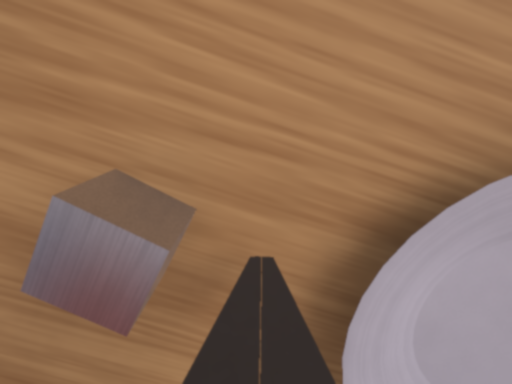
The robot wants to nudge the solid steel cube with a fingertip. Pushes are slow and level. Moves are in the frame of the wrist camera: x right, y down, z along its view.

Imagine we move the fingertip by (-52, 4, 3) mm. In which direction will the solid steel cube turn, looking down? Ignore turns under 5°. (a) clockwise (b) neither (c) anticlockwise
a

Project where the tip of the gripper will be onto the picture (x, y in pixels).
(136, 270)

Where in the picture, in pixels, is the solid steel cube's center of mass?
(120, 244)
